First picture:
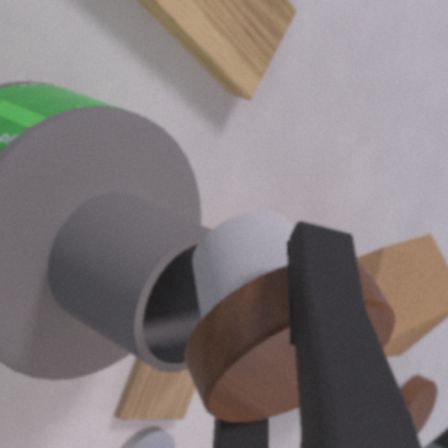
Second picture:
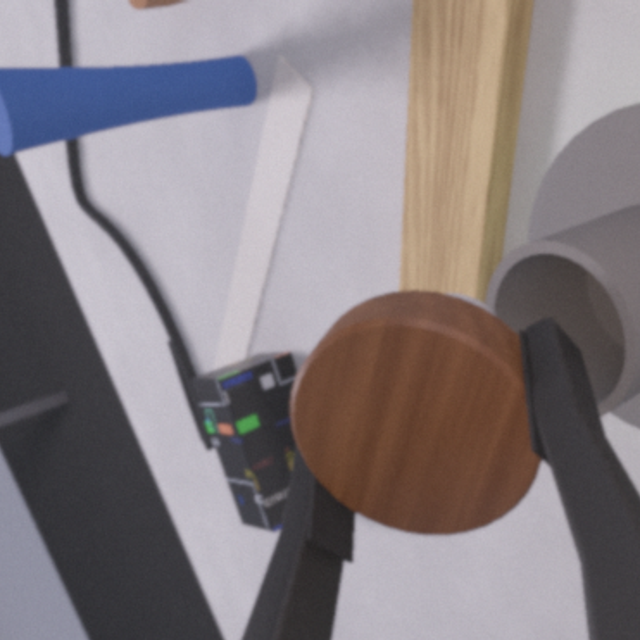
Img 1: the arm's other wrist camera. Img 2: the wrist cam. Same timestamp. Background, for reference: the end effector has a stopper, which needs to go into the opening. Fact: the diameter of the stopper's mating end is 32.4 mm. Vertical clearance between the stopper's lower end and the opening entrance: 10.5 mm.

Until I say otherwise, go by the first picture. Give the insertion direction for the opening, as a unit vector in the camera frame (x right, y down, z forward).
[-0.77, -0.39, 0.51]
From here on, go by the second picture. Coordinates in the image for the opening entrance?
(555, 334)
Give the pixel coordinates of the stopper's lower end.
(453, 346)
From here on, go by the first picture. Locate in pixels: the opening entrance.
(194, 304)
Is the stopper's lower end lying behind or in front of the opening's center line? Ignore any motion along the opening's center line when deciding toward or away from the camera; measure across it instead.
In front
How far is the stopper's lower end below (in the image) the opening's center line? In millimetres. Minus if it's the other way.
-17.7
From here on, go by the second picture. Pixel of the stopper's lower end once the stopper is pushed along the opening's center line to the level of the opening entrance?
(487, 331)
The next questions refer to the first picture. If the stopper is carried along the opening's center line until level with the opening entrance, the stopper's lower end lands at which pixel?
(210, 232)
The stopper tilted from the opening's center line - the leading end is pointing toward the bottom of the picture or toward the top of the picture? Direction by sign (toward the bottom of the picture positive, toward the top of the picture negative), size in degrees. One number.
-32
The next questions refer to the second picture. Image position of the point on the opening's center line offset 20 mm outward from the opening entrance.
(489, 367)
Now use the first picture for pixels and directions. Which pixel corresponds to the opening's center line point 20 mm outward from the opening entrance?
(252, 335)
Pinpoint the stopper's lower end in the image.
(241, 246)
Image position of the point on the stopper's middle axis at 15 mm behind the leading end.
(267, 296)
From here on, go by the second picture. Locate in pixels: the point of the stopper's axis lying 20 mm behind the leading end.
(431, 395)
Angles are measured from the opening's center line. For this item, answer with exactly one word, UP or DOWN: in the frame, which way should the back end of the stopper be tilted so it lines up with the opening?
UP
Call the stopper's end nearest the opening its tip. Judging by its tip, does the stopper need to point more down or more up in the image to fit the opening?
down
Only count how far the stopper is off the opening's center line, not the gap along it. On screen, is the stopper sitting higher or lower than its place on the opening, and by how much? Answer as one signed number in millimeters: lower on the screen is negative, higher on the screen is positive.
+6.6 mm
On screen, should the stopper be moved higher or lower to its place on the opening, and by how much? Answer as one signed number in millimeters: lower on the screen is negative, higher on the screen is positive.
-6.6 mm
